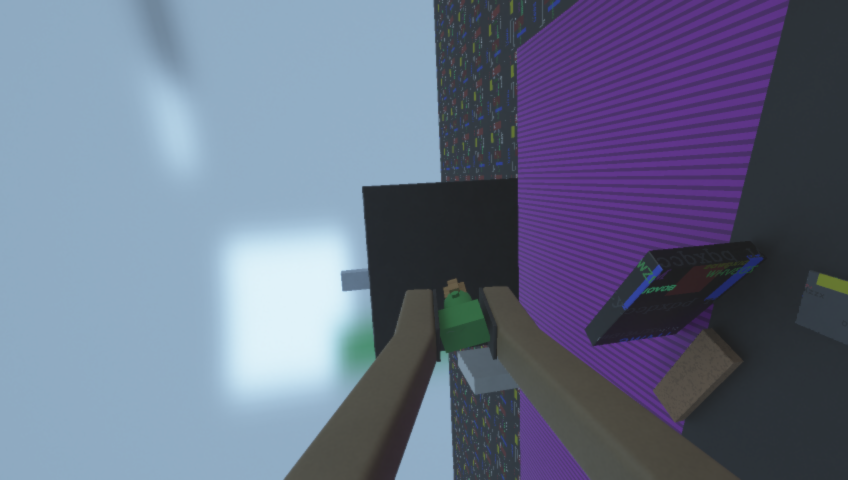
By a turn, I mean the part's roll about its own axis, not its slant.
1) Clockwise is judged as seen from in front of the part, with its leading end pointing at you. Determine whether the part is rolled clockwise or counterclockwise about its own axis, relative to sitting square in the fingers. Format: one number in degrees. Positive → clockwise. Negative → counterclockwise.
+15

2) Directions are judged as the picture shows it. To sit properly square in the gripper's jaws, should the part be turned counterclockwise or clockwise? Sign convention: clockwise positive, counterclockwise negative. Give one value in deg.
+15

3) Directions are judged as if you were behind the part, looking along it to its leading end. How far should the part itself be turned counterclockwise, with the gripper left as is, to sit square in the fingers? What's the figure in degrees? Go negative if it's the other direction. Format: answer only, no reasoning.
-15

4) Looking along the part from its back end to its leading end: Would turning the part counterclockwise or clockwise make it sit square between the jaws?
Clockwise
